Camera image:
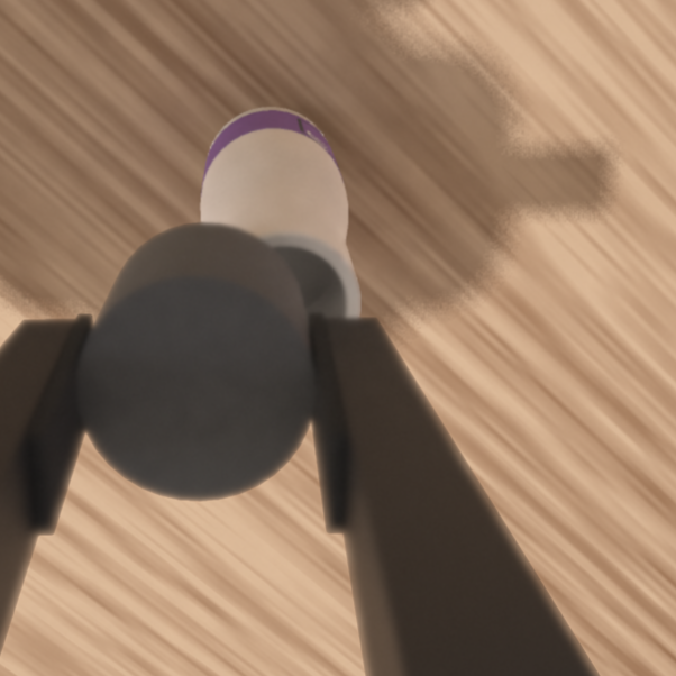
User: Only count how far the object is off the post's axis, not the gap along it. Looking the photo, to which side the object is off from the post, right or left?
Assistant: Left

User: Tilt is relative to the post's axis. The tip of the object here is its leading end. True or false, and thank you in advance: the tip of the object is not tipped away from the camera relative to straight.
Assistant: False
